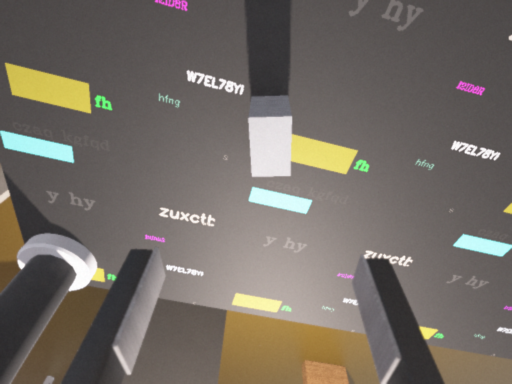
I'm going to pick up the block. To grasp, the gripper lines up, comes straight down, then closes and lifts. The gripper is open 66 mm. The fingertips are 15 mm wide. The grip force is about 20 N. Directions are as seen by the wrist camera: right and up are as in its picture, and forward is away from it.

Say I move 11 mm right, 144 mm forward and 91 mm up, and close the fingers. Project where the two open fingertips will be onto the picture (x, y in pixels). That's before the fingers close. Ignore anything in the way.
[230, 112] and [309, 114]

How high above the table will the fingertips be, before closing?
25 mm

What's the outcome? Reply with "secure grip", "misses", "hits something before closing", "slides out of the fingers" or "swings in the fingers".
secure grip
